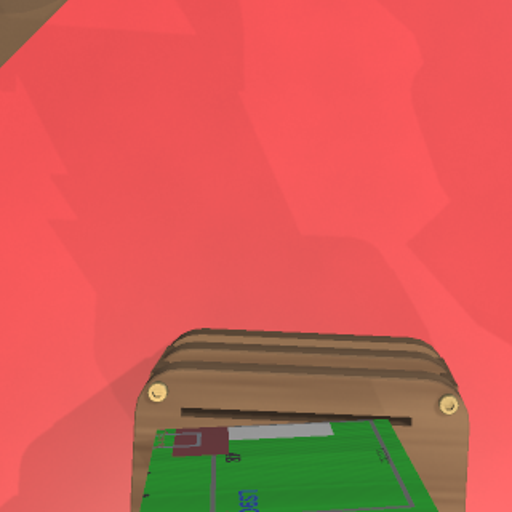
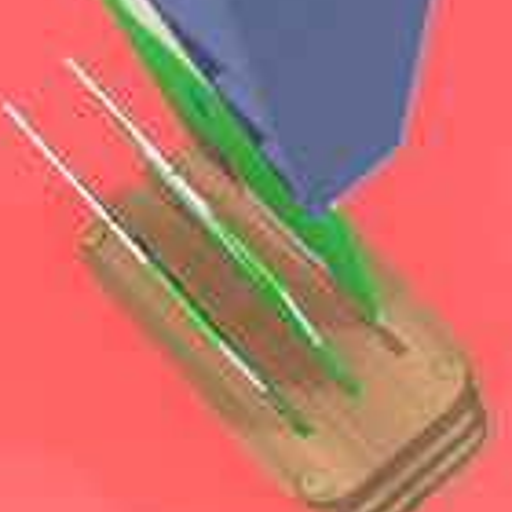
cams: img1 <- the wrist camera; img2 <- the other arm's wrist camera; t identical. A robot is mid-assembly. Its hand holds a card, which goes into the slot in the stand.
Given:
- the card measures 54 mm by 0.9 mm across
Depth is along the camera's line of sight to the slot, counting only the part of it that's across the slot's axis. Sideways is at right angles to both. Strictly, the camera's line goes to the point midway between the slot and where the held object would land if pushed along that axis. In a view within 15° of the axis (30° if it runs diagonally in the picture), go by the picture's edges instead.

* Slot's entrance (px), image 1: (296, 416)
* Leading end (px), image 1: (274, 425)
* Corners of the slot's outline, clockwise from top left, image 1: (182, 407), (411, 417), (410, 426), (181, 416)
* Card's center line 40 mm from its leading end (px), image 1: (286, 497)
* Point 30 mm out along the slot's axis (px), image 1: (293, 465)
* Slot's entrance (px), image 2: (312, 257)
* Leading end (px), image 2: (287, 232)
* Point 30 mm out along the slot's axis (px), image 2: (271, 188)
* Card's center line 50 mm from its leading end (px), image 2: (224, 116)
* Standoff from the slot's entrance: 4.8 mm
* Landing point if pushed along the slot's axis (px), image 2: (293, 242)
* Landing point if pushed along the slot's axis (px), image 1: (275, 419)
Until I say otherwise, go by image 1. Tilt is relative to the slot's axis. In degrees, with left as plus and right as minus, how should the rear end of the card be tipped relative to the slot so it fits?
+6°
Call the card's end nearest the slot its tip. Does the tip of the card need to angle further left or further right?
Further right
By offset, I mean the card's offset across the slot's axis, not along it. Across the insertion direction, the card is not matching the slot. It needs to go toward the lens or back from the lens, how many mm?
Toward the lens, 1.0 mm.
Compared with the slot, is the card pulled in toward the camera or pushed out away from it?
Pushed out
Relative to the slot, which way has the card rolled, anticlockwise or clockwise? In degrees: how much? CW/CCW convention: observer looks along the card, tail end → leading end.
Anticlockwise, 3 deg
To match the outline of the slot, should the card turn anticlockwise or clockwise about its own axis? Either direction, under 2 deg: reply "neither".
Clockwise
